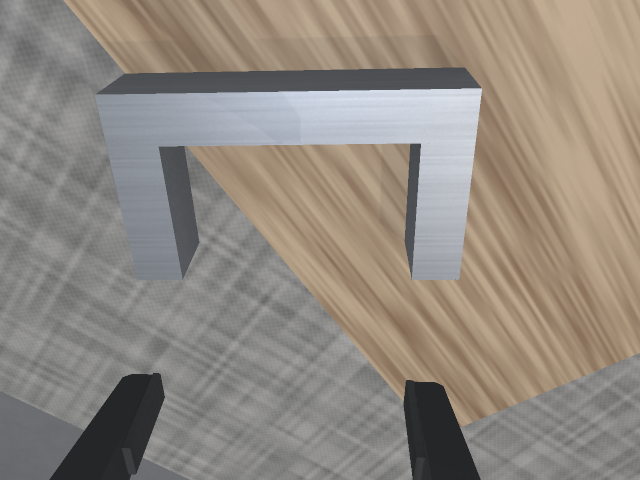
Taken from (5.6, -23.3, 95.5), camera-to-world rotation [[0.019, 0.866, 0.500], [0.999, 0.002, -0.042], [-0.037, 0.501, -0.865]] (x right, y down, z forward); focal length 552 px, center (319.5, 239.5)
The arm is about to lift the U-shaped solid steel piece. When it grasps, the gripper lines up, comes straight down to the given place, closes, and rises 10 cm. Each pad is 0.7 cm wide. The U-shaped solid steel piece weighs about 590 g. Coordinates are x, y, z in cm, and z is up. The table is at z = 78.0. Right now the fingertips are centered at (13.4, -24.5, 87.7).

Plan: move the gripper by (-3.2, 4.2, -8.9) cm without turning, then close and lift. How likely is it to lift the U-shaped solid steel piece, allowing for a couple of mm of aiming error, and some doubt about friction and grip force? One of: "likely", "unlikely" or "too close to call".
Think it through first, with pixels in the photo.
Open fingertips: (364, 94) and (521, 96)
Their height above the table: 0.8 cm
Way in: a finger hits the U-shaped solid steel piece at (365, 120).
Answer: unlikely
